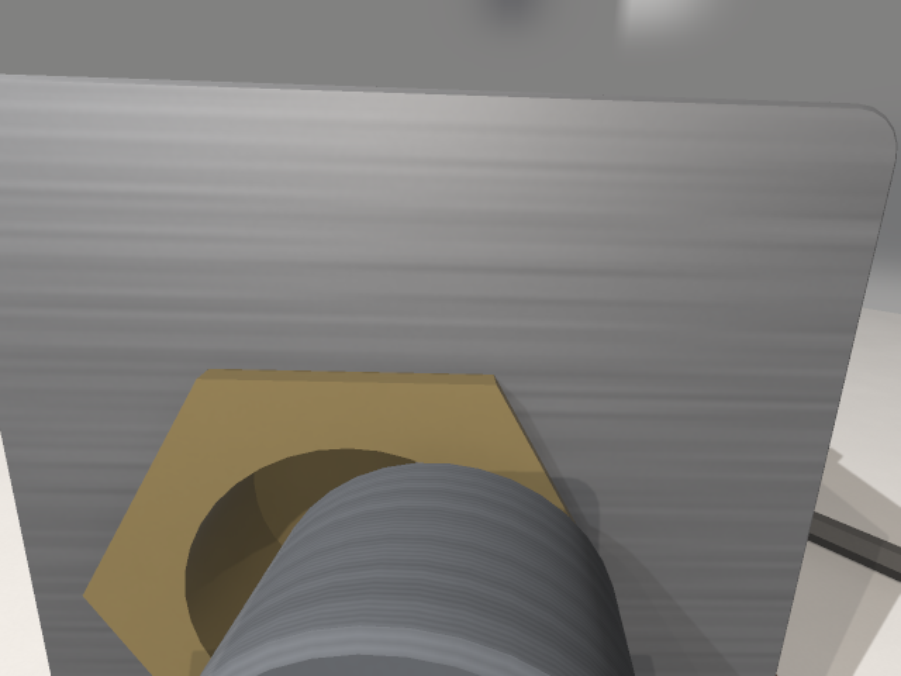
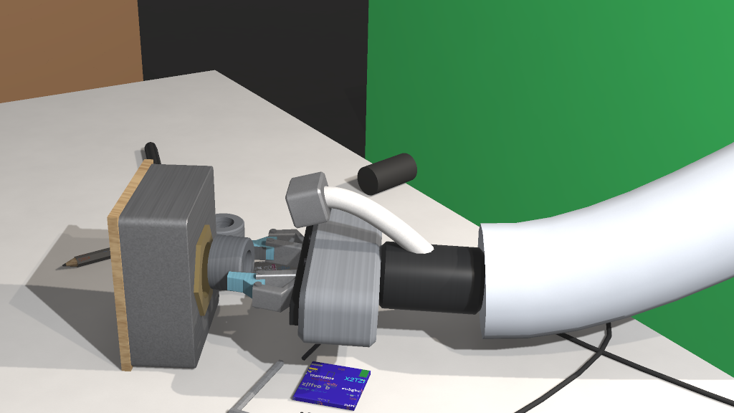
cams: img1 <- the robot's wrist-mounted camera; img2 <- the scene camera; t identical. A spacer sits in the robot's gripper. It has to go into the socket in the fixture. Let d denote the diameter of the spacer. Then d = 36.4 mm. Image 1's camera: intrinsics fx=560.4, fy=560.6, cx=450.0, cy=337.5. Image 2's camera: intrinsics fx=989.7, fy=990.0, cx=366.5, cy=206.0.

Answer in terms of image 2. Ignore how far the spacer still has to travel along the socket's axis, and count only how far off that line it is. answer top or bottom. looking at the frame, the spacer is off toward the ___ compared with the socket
top

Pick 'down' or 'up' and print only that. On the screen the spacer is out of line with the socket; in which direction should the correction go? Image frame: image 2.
down

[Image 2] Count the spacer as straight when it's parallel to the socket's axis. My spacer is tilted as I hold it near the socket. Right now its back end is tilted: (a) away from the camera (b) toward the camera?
b

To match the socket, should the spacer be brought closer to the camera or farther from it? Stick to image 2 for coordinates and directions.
Closer

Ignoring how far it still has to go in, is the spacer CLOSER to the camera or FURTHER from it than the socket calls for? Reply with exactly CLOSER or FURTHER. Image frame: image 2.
FURTHER

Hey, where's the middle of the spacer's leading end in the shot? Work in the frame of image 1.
(440, 618)

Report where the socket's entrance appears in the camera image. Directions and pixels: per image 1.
(352, 598)

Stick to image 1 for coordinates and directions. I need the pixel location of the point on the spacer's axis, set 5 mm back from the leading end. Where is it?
(434, 657)

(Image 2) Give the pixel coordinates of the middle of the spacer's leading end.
(215, 261)

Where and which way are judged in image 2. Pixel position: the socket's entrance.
(207, 270)

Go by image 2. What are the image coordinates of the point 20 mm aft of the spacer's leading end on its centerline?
(244, 264)

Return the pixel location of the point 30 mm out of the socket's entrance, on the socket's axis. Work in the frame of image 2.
(252, 271)

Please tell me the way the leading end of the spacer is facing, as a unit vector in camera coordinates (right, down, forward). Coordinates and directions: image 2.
[-0.99, -0.09, 0.14]

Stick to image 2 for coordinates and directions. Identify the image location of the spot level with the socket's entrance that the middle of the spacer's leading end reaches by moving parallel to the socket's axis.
(209, 261)

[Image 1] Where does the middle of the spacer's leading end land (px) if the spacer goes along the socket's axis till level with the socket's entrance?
(440, 591)

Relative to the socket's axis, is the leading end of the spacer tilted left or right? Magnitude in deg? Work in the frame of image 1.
Right, 7.3°

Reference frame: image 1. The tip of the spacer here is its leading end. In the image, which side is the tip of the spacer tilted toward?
Right

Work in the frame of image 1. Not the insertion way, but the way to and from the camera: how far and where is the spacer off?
1.9 mm too close to the camera

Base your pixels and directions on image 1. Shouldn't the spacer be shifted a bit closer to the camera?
No

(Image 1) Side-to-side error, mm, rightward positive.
9.8 mm
